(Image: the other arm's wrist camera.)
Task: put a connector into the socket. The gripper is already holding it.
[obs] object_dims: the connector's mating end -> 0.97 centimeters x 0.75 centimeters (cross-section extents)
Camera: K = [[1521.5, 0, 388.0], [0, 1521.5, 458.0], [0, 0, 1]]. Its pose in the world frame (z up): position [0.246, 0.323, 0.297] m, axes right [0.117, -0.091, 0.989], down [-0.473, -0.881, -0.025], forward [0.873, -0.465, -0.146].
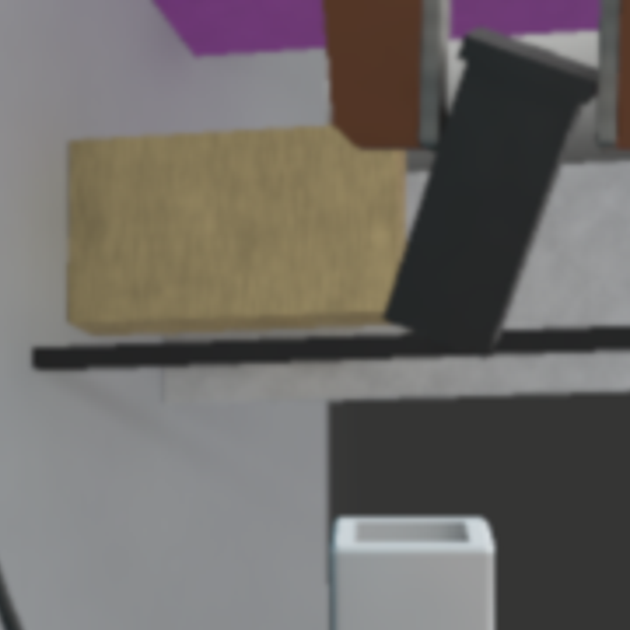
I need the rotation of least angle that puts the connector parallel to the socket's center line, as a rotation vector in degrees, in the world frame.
[-18, 6, -11]
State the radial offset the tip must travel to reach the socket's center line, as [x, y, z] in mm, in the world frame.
[-3.8, 1.3, -2.1]
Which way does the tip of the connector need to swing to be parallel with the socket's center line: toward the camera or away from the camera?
toward
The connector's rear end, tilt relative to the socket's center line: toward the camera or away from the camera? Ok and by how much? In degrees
toward, 13°
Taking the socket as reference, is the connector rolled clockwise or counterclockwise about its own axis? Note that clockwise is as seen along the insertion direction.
clockwise
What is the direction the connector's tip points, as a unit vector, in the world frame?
[-0.10, -0.92, -0.37]
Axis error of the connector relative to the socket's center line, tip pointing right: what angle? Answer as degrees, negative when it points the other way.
-18
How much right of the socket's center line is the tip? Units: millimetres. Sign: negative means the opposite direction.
2.6
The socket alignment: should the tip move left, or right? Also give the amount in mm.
left, 2.6 mm
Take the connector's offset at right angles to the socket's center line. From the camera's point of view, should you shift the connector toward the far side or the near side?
The near side
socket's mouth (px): (411, 532)
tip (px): (441, 329)
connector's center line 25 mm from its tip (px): (536, 55)
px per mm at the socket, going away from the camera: 2.6
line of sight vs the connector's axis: 72°
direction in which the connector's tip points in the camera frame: [-0.30, 0.87, 0.39]
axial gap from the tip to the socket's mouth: 17.5 mm
